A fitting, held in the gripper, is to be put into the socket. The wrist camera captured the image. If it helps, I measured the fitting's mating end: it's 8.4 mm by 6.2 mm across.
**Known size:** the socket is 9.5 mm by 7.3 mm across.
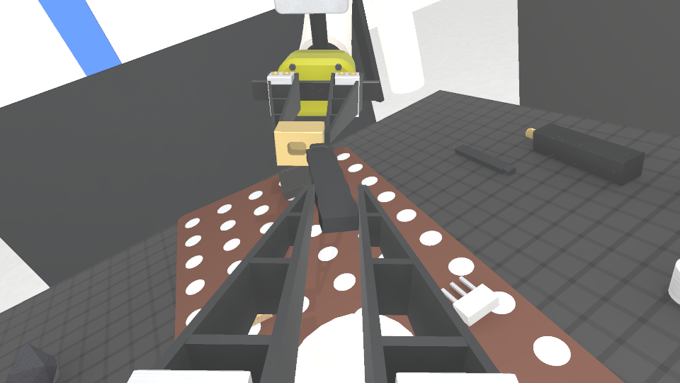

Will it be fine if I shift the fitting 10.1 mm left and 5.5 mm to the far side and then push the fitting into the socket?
No. Tilt the fitting's tail end 8° left and 7° to the far side, pivoting on its leading end. Then make that move, and push it straight in.

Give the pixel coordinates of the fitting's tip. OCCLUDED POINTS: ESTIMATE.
(318, 149)

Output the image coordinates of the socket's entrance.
(296, 148)

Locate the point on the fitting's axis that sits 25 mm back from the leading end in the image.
(323, 168)

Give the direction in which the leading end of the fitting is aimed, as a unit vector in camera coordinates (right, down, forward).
[-0.15, -0.42, 0.90]

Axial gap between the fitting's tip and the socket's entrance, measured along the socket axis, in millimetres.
6.8 mm

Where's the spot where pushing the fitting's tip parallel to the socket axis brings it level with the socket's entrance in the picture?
(319, 143)
